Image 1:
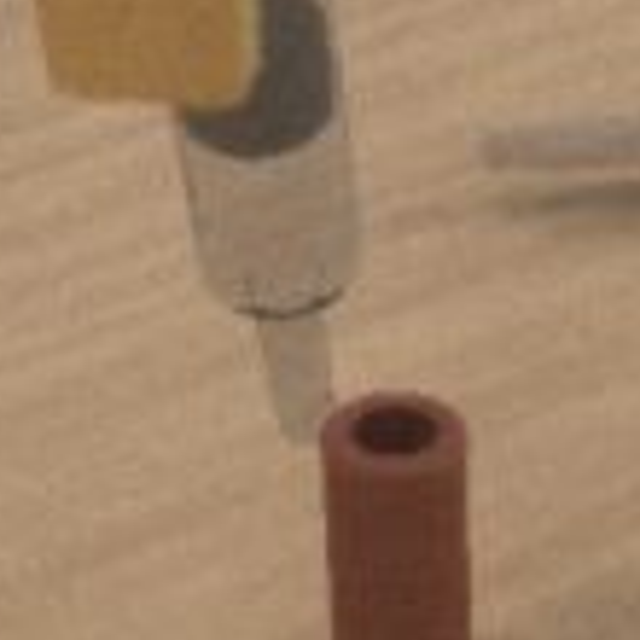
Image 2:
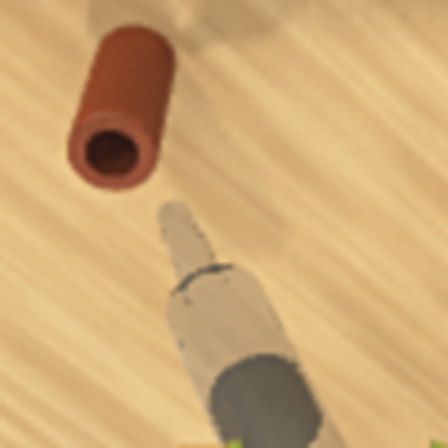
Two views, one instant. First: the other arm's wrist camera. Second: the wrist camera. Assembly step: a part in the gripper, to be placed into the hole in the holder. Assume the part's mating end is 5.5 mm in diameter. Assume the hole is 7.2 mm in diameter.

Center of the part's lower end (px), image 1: (307, 422)
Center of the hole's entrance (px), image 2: (111, 153)
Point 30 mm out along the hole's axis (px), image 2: (76, 296)
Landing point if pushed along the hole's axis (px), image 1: (311, 485)
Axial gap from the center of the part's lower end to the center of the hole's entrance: 6 mm
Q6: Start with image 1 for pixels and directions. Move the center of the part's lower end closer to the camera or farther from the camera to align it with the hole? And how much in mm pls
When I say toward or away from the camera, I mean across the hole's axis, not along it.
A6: 7 mm farther
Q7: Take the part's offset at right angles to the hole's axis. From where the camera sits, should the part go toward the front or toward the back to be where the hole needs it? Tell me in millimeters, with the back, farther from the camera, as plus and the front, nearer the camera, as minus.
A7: +7 mm
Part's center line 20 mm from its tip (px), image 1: (281, 255)
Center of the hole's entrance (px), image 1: (394, 431)
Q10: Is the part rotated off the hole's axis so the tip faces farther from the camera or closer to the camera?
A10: Farther
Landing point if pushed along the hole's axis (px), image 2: (177, 189)
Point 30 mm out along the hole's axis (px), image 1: (383, 95)
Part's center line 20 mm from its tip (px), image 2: (214, 306)
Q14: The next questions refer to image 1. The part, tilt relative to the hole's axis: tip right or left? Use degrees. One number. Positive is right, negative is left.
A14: +3
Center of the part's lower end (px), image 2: (172, 215)
